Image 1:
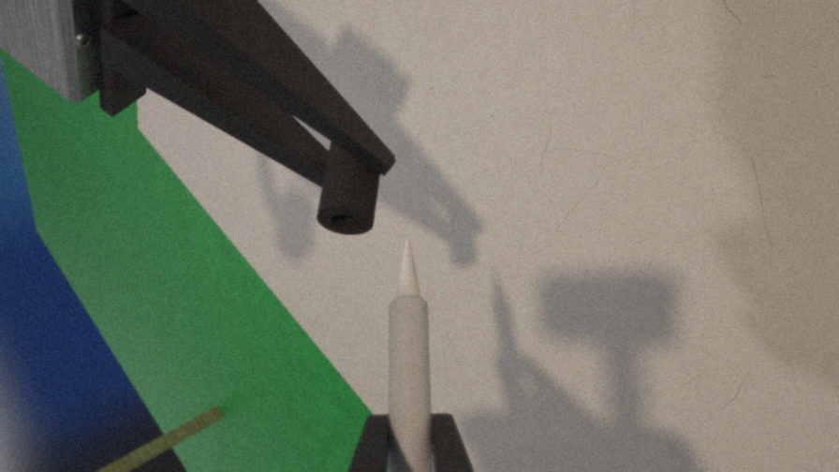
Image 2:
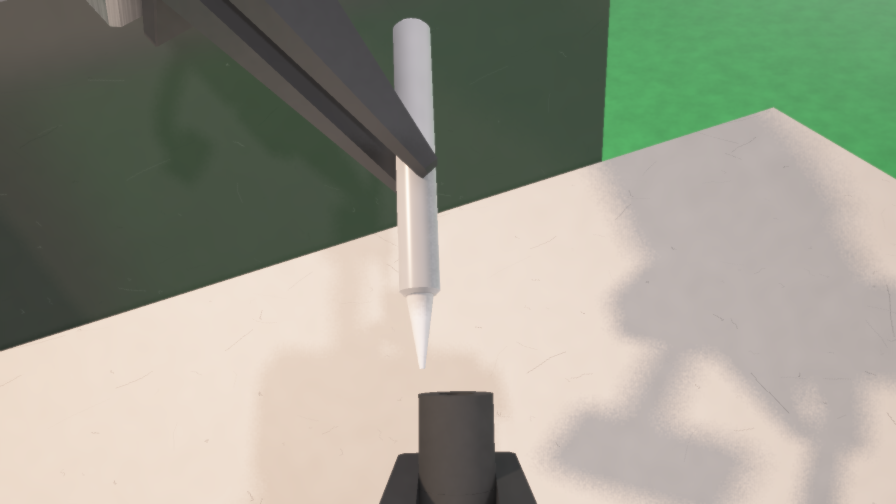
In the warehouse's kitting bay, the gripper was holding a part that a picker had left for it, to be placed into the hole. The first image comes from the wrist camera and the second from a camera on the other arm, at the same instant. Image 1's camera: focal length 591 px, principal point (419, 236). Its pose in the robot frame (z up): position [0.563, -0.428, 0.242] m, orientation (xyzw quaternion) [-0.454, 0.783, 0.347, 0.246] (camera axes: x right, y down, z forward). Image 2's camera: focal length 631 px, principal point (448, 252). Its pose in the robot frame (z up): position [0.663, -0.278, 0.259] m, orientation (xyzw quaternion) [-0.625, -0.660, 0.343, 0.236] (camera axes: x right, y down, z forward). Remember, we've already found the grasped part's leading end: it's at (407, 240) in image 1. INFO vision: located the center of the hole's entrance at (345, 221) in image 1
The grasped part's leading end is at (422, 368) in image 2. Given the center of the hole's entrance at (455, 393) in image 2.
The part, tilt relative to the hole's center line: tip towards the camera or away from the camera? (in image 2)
towards

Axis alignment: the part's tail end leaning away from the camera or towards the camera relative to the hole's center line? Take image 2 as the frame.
away

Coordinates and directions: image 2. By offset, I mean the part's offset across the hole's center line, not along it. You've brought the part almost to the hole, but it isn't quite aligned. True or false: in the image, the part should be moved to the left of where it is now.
False

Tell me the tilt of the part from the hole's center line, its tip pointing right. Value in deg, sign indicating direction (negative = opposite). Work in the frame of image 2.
1

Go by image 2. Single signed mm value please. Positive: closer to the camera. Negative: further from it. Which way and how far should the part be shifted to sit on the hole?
15.7
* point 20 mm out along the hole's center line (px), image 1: (334, 289)
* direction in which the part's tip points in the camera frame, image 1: [-0.02, -0.88, 0.47]
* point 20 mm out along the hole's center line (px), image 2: (454, 295)
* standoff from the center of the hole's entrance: 4.6 mm
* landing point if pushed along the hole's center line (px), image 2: (422, 389)
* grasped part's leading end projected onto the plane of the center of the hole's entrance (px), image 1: (409, 224)

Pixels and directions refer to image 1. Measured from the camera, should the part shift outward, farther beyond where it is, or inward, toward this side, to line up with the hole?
Outward

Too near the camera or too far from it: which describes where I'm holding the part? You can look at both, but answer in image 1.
Too near the camera.

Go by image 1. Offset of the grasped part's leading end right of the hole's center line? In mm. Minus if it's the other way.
17.0
